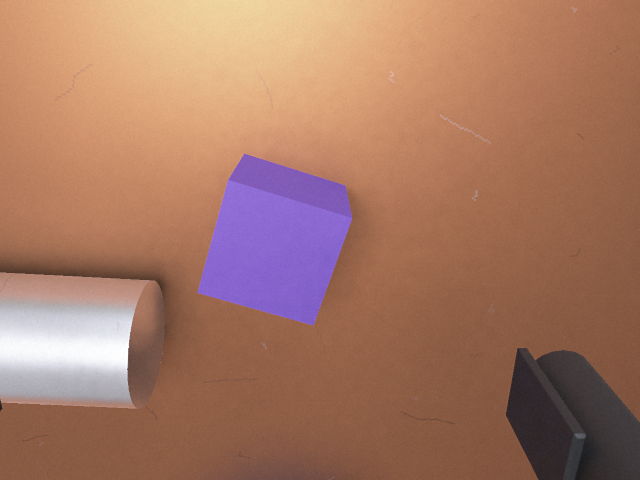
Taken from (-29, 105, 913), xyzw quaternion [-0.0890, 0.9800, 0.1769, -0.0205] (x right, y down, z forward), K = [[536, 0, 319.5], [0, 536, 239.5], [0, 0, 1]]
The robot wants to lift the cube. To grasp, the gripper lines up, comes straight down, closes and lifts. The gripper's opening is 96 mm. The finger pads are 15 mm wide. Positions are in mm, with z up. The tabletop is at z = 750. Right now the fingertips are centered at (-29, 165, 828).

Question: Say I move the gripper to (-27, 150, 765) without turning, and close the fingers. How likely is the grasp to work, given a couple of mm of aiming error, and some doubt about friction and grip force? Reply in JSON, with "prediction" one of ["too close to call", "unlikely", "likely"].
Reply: {"prediction": "likely"}

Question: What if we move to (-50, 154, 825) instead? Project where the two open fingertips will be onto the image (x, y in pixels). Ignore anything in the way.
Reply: (123, 333) and (632, 341)

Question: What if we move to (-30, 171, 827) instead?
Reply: (8, 397) and (507, 404)

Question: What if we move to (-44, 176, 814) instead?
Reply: (105, 388) and (539, 394)

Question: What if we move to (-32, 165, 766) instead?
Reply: (125, 252) and (450, 258)

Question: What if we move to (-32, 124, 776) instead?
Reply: (121, 115) and (501, 123)
